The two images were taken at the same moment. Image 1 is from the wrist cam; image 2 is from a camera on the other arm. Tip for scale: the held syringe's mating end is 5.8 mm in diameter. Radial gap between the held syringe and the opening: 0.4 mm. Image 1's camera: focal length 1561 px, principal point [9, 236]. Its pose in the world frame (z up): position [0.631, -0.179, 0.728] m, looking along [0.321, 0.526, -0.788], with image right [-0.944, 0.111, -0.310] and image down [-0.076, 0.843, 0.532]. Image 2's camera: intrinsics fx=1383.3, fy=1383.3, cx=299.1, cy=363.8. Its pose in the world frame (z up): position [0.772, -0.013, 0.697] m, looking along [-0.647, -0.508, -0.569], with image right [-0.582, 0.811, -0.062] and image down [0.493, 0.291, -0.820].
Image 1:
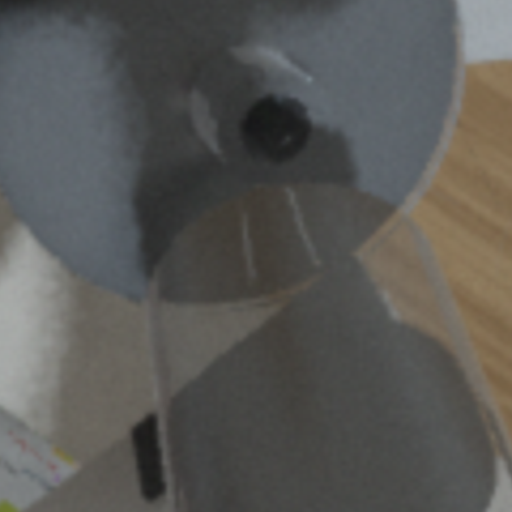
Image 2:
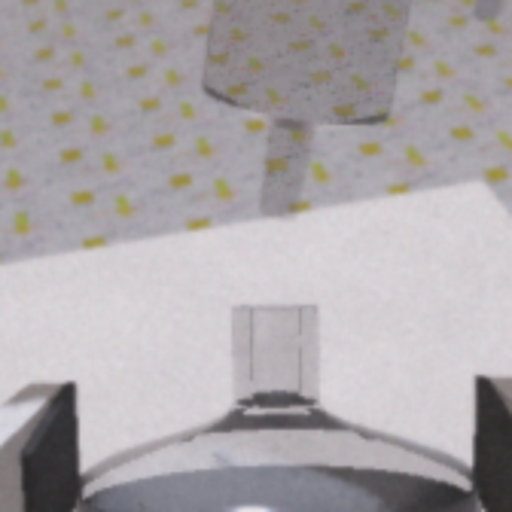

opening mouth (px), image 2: [274, 306]
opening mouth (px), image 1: [275, 129]
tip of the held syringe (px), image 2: [278, 215]
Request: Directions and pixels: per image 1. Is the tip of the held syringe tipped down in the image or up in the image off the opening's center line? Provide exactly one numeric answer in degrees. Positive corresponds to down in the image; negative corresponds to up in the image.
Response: -17
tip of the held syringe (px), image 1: [267, 207]
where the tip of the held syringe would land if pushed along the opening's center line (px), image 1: [236, 172]
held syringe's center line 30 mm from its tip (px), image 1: [328, 442]
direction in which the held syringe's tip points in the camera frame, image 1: [-0.01, -0.56, 0.83]
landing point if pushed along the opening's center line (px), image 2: [279, 309]
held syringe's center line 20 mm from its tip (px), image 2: [303, 54]
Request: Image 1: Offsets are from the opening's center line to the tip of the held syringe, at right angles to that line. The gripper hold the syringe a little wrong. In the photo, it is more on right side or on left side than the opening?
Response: Left side
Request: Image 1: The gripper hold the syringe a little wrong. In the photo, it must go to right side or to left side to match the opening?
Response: Right side
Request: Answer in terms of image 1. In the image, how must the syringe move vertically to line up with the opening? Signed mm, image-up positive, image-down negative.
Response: +4.0 mm
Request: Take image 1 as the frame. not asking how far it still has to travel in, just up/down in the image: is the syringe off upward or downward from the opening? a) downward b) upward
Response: a
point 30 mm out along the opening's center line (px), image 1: [376, 222]
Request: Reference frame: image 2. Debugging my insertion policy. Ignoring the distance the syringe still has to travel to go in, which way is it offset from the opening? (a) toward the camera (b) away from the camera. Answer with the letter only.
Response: a
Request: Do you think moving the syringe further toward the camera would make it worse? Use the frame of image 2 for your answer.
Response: Yes
